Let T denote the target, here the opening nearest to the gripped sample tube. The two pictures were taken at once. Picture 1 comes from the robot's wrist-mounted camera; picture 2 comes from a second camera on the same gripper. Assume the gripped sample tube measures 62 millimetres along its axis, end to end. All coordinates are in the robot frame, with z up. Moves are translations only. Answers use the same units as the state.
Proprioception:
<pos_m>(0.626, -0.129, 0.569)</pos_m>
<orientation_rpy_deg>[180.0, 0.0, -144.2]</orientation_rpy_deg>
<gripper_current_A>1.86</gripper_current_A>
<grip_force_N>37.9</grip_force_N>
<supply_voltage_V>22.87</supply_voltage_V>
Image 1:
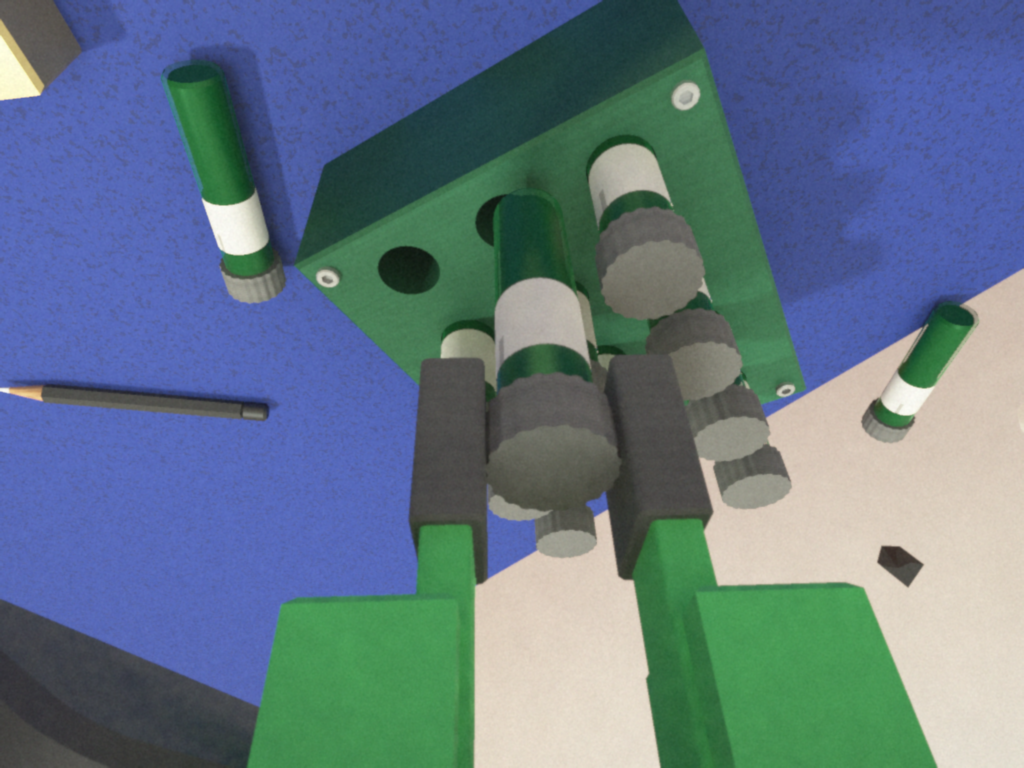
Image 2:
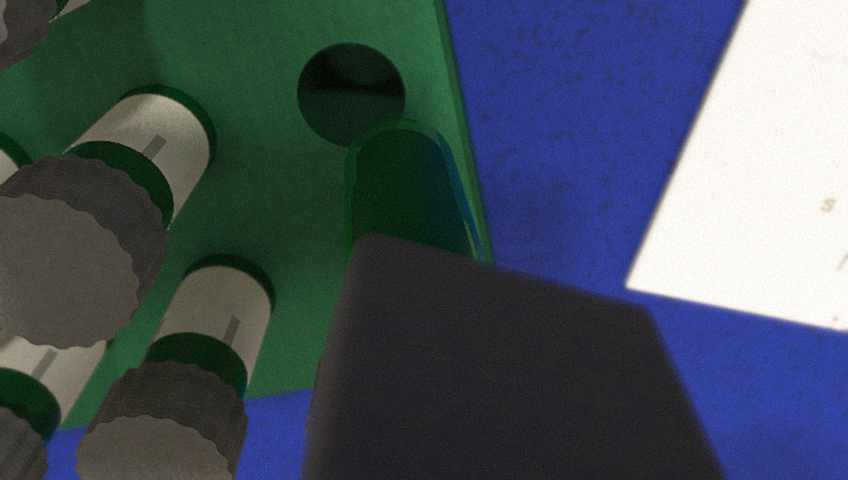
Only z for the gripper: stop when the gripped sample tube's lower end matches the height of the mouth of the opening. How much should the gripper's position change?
(0.000, 0.000, -0.009)
